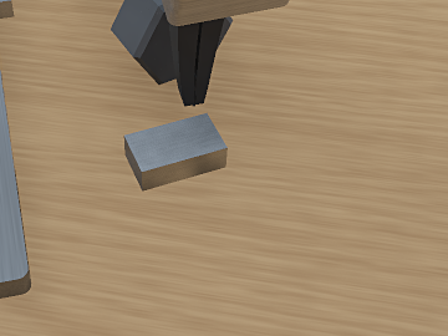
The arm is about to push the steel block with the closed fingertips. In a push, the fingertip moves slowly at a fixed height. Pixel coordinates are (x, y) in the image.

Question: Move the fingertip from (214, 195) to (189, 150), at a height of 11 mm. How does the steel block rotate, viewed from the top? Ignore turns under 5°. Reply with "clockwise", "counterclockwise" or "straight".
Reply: counterclockwise
